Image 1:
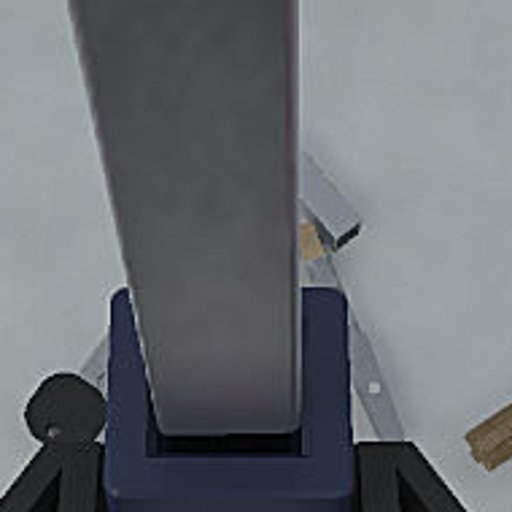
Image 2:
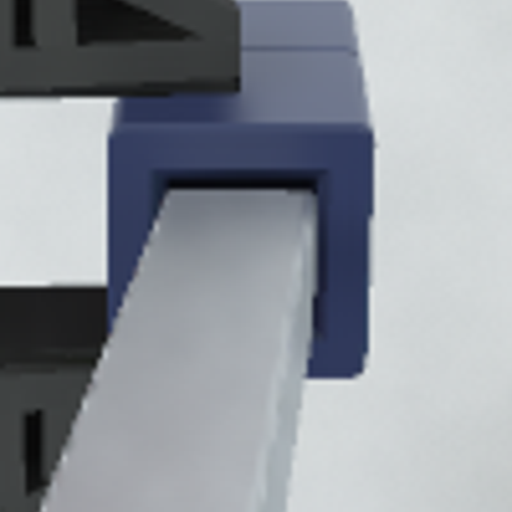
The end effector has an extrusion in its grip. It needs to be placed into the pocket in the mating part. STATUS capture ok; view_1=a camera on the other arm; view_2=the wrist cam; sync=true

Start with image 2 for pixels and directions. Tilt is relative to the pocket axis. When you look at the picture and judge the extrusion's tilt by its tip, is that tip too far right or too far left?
The tip is too far right.
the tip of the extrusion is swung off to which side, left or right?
right
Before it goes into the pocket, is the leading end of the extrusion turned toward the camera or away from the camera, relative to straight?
away
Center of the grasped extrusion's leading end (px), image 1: [228, 370]
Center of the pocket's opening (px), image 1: [229, 385]
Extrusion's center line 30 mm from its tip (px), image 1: [199, 83]
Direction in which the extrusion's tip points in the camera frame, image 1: [0.05, 0.33, 0.94]
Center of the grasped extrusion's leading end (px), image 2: [239, 264]
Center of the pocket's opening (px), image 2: [239, 256]
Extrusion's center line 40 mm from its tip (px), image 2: [190, 452]
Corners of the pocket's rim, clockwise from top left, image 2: [161, 179], [319, 179], [314, 330], [161, 330]
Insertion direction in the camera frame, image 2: [0.05, -0.47, 0.88]
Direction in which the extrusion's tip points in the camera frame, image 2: [0.11, -0.42, 0.90]
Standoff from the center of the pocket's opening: 2 mm
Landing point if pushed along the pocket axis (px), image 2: [239, 255]
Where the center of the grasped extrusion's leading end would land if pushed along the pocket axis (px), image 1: [228, 385]
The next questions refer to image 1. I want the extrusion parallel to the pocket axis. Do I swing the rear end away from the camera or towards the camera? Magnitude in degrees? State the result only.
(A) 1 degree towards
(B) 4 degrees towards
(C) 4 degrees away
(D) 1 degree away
C
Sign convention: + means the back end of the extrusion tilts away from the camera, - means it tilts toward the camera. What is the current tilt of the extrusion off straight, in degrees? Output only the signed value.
-4
